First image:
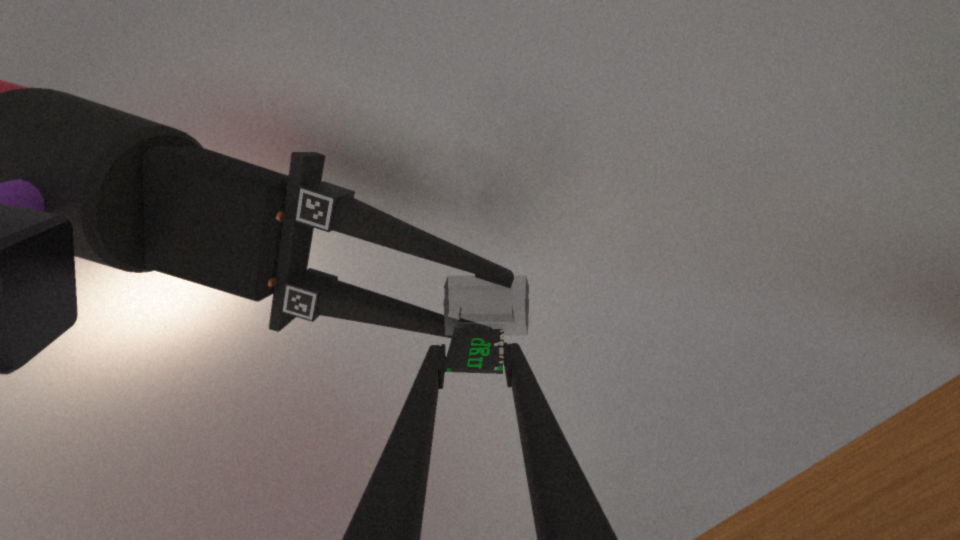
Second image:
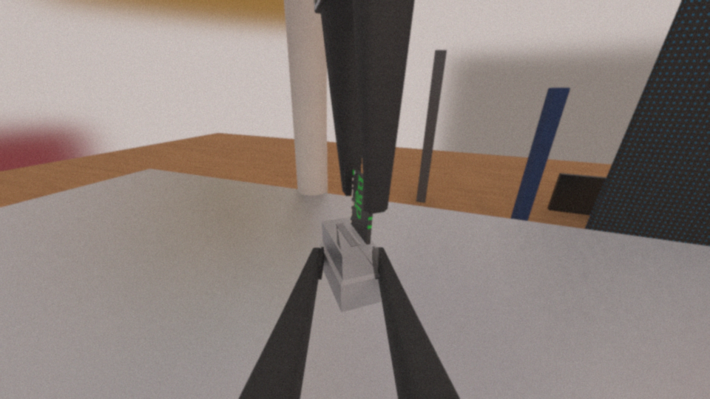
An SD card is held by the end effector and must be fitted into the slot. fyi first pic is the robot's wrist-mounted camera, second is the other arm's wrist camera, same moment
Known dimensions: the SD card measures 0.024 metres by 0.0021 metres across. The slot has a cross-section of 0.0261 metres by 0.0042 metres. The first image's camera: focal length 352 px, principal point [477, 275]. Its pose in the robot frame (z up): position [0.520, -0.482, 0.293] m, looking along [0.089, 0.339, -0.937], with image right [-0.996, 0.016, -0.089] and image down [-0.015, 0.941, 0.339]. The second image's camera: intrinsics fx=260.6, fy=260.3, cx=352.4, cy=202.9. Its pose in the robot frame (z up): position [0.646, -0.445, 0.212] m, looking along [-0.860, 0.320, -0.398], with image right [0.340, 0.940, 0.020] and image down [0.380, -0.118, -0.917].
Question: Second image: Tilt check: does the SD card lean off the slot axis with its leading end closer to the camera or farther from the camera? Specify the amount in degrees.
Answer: farther, 2°
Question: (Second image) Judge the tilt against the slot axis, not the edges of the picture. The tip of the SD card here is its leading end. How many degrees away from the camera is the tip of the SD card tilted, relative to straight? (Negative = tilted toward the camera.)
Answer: 2°
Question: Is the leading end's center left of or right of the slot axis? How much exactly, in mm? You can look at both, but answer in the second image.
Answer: right, 6.6 mm
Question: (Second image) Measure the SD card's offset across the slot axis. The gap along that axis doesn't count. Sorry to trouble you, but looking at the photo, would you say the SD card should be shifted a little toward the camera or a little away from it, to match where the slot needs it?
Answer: away
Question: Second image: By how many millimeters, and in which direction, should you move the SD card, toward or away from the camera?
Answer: 1.3 mm away from the camera
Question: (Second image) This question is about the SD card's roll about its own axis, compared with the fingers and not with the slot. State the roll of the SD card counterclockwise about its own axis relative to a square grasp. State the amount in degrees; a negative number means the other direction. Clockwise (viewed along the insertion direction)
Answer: 0
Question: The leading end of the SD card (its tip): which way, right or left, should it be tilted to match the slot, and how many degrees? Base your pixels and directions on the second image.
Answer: Right, 3°
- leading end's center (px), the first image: [479, 330]
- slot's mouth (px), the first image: [486, 318]
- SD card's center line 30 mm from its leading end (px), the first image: [473, 368]
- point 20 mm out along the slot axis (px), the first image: [485, 339]
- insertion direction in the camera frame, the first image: [0.03, -0.34, 0.94]
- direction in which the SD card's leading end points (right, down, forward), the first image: [0.08, -0.37, 0.93]
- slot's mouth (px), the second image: [347, 233]
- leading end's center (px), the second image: [359, 233]
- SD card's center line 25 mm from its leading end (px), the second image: [362, 189]
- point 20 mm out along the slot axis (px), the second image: [346, 198]
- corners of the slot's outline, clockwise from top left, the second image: [336, 224], [343, 223], [359, 244], [351, 245]
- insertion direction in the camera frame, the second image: [0.00, 0.94, 0.35]
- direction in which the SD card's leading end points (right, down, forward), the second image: [-0.05, 0.92, 0.38]
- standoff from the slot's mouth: 0.8 mm
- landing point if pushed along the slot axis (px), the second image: [359, 234]
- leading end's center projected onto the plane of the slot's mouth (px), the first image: [479, 329]
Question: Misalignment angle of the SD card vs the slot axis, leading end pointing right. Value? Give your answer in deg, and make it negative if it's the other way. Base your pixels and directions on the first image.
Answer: 3
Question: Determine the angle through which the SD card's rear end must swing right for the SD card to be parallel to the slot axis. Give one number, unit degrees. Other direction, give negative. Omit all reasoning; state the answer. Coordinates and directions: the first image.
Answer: 3
